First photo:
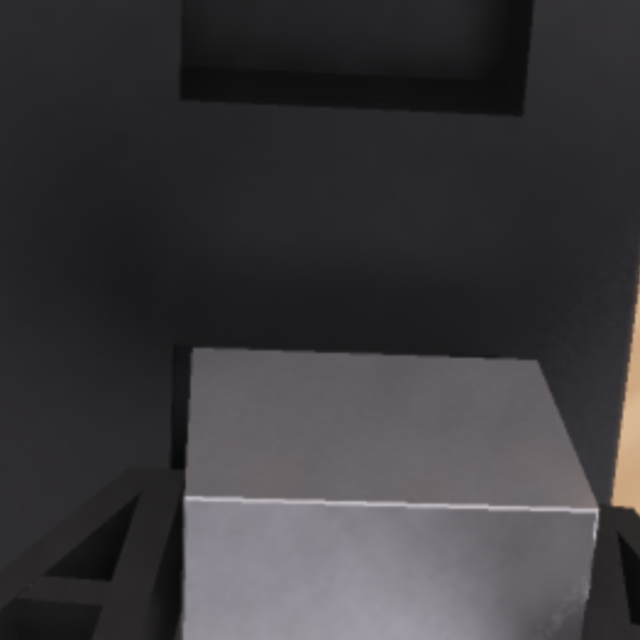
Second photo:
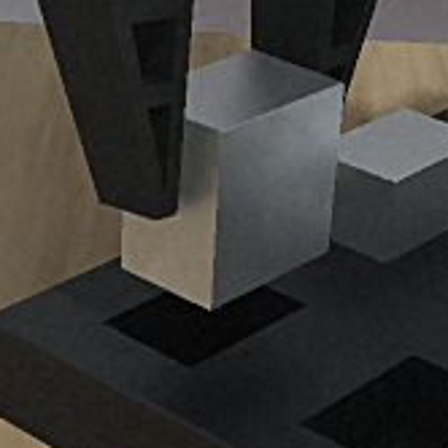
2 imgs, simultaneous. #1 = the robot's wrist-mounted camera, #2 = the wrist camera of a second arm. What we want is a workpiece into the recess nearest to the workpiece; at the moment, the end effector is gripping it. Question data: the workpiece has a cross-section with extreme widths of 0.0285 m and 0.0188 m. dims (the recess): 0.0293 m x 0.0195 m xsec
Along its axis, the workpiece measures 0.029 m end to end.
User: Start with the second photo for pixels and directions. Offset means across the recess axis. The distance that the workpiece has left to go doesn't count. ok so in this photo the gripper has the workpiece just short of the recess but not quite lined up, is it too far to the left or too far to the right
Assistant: too far to the right
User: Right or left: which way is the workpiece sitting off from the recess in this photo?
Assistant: right
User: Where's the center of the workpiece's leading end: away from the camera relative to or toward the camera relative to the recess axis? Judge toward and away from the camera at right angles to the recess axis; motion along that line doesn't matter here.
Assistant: Toward
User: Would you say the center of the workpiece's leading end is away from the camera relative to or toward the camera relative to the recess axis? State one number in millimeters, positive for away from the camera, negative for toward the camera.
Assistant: -4.2
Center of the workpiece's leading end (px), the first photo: (358,456)
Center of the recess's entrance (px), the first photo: (331,449)
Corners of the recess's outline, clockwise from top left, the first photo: (173,344), (499,355), (480,549), (168,540)
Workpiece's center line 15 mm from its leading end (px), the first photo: (371,535)
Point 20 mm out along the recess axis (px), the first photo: (343,547)
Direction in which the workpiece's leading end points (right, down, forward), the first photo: [-0.06, -0.39, 0.92]
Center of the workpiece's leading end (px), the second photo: (226,260)
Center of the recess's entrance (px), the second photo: (206,313)
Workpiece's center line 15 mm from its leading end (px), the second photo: (231,174)
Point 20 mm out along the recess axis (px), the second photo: (212,204)
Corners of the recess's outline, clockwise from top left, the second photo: (101,322), (220,264), (307,305), (190,368)
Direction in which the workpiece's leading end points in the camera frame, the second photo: [-0.06, 0.84, 0.53]
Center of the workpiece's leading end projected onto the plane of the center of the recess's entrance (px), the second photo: (222,327)
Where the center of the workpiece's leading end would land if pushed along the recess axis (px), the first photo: (350,401)
